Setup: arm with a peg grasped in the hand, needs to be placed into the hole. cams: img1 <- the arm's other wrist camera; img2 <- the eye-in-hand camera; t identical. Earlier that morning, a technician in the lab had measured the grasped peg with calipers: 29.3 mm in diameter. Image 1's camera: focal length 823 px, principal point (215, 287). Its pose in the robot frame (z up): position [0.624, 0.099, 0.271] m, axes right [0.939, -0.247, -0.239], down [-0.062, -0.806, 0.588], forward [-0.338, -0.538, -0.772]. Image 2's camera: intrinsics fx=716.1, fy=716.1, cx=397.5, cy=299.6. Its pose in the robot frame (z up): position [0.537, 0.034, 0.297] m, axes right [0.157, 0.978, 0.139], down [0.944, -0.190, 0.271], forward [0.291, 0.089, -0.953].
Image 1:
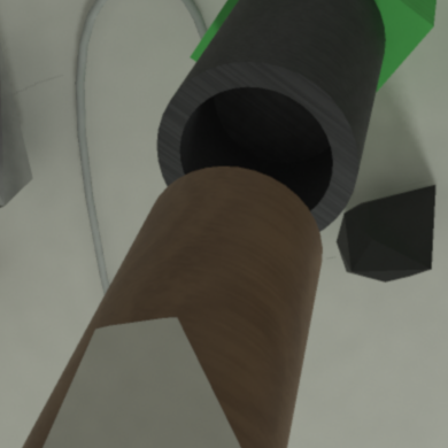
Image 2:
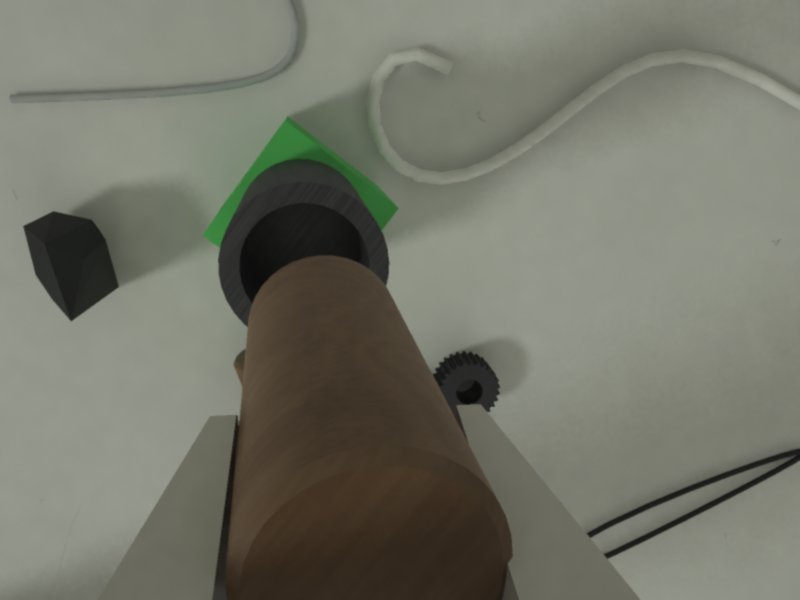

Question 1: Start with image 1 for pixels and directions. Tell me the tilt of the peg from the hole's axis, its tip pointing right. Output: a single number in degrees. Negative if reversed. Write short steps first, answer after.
Tip at (234, 242)
20 mm back along its center line: (208, 315)
If it were straight, that would be at (203, 318)
The difference has a component of 3.4 px right
At about 6.87 px/mm, that's 3.4 / 6.87 = 0.5 mm
Its back end leans asin(0.5 / 20) = 1° that way, so its tip points left
Final answer: -1

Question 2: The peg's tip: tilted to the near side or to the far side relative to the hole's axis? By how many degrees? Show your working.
If it were straight, the peg would be seen about 36° from end-on
It's seen about 34° from end-on
Its back end leans 36 - 34 = 2° to the near side, so its tip points to the far side
Final answer: 2 degrees to the far side

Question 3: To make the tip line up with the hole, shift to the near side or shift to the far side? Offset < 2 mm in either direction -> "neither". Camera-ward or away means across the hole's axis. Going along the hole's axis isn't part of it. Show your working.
Image 1: tip at (234, 242), hole at (254, 160)
Image 2: tip at (323, 325), hole at (305, 267)
Let g be the gap along the axis, d the offset away from image 1's camera, and s the offset to the right in image 1
s ≈ 2.3 mm
In image 1 it looks 13.6 mm out along the axis: 0.51 g + 0.86 d - 0.01 s = 13.6
In image 2 it looks 2.9 mm across the axis (right is positive): -0.9 d - 0.43 s = 2.9
Solving: g = 34.0 mm, d = -4.3 mm
Final answer: Far side
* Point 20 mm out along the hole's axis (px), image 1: (232, 212)
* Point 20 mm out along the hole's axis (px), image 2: (306, 288)
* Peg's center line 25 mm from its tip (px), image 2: (334, 376)
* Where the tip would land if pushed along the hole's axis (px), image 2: (318, 282)
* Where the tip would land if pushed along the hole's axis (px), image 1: (273, 147)

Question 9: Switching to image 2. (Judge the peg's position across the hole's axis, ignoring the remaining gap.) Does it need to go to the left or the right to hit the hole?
left

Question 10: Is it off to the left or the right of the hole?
right
